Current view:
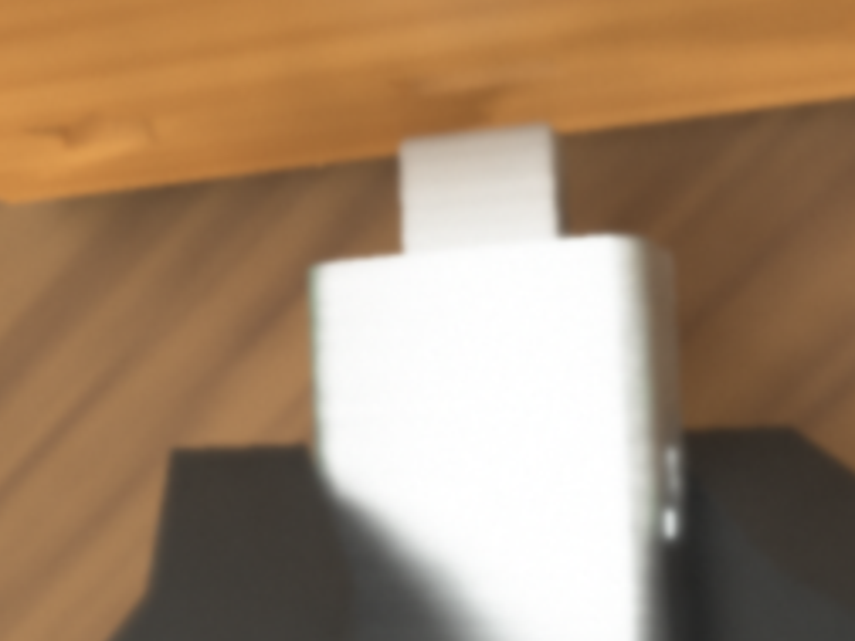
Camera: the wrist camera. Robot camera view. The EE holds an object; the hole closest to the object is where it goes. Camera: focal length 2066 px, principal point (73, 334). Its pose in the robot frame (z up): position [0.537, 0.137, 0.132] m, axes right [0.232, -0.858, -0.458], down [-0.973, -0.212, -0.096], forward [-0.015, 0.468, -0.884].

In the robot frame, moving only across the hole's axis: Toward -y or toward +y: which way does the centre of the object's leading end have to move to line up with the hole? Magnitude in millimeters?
+y, 0.1 mm

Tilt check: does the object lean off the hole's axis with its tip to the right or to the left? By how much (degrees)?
Right, 1°

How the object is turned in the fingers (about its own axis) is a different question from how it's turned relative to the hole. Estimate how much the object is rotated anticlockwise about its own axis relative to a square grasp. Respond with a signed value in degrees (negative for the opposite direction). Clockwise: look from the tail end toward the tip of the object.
26

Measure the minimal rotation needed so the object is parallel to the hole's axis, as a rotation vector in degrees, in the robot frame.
[0, 0, 0]

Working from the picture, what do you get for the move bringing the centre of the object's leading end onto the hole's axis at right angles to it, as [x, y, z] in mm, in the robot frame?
[0.0, 0.1, 0.1]

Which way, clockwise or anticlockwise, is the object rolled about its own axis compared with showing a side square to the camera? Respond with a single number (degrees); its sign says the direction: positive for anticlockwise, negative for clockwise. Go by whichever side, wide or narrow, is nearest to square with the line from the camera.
16

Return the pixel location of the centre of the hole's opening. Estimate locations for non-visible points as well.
(476, 78)

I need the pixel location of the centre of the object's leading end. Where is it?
(482, 136)

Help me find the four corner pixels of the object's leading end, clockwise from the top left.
(404, 139), (546, 122), (560, 133), (422, 150)

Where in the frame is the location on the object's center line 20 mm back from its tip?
(499, 501)

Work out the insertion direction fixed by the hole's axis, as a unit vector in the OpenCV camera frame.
[-0.03, -0.99, 0.12]

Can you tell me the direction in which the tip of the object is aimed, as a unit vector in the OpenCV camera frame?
[-0.02, -0.99, 0.12]

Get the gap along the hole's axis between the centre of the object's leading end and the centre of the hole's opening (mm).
3.3 mm

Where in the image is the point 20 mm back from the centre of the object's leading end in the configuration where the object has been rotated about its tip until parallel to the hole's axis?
(502, 501)

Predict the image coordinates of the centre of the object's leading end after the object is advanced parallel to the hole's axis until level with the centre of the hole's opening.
(479, 78)
